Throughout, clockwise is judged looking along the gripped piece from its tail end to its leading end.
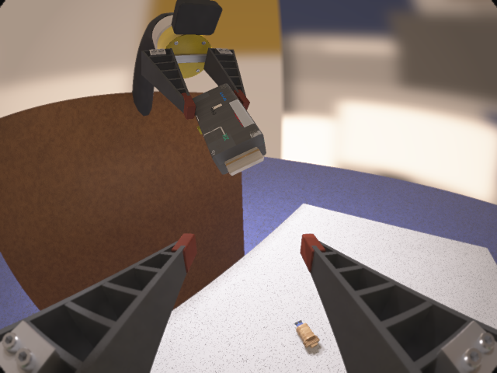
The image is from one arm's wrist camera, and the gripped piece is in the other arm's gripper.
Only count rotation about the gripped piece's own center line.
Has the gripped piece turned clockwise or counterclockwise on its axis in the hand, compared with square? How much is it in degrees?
clockwise, 28 degrees
